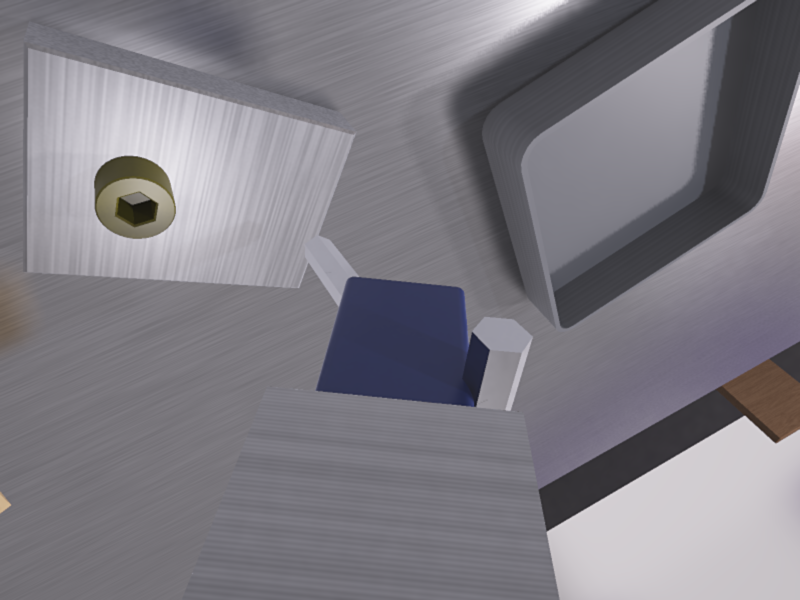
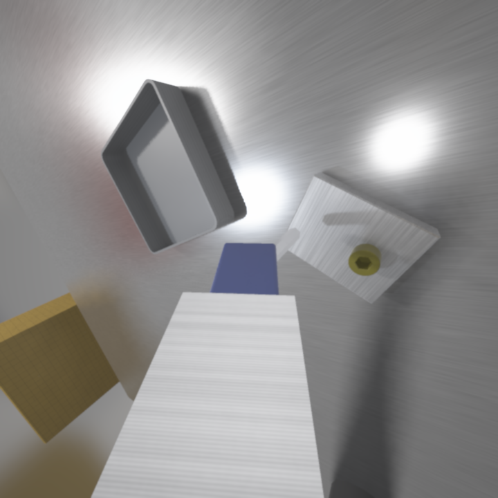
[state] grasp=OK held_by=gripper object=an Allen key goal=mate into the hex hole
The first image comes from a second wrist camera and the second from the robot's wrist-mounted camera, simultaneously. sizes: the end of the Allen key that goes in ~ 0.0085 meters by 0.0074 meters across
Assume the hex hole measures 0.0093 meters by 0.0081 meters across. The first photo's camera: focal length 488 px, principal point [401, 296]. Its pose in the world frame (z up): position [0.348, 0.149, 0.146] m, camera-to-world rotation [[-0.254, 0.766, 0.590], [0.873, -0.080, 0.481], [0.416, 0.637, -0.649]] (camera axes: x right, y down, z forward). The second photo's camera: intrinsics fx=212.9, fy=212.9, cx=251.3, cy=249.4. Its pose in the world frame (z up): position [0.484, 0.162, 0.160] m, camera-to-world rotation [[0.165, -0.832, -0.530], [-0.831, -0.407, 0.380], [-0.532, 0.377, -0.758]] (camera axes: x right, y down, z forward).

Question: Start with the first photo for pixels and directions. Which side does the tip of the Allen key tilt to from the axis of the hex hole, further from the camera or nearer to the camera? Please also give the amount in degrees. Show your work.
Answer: Tip at [316, 247]
20 mm back along its center line: [343, 284]
If it were straight, that would be at [340, 292]
The difference has a component of 6.5 px nearer to the camera
At about 2.84 px/mm, that's 6.5 / 2.84 = 2.3 mm
Its rear end leans asin(2.3 / 20) = 7° that way, so its tip points further from the camera
So: 7° further
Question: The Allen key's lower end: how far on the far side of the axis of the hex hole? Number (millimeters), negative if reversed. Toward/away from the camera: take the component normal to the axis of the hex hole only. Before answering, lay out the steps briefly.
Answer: The first photo: tip at [316, 247], hex hole at [136, 209]
The second photo: tip at [294, 233], hex hole at [363, 263]
Let g be the gap along the axis, d the offset away from the first photo's camera, and s the offset to the right in the first photo
s ≈ 39.8 mm
In the first photo it looks 11.7 mm out along the axis: 0.51 g + 0.82 d - 0.24 s = 11.7
In the second photo it looks -7.3 mm out along the axis: 0.45 g - 0.88 d + 0.14 s = -7.3
Solving: g = 10.0 mm, d = 19.7 mm
So: +19.7
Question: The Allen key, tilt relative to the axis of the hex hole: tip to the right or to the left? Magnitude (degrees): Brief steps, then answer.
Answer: Tip at [316, 247]
20 mm back along its center line: [343, 284]
If it were straight, that would be at [340, 292]
The difference has a component of 4.6 px to the right
At about 3.89 px/mm, that's 4.6 / 3.89 = 1.2 mm
Its rear end leans asin(1.2 / 20) = 3° that way, so its tip points to the left
So: 3° left
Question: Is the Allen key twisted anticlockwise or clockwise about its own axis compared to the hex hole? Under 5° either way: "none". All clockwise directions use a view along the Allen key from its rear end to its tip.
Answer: Anticlockwise
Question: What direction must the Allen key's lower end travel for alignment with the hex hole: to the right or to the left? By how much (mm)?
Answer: 39.8 mm left
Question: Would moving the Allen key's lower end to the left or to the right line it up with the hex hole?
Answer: Left
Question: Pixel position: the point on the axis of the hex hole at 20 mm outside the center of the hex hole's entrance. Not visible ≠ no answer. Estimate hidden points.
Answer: [142, 257]
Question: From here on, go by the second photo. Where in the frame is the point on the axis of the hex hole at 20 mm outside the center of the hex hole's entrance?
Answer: [358, 279]
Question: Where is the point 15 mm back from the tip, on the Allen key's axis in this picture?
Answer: [284, 243]
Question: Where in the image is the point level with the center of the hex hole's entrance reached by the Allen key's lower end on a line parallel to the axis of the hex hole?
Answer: [300, 228]
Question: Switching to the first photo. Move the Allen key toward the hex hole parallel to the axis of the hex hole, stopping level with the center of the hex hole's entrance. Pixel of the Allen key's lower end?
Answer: [306, 228]
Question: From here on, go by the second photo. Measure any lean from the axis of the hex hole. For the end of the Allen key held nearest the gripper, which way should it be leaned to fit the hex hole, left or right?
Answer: right
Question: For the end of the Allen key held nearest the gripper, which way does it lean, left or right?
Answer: left
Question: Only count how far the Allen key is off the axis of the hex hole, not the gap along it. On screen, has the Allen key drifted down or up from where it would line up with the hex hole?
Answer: Up
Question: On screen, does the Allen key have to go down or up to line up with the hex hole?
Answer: Down
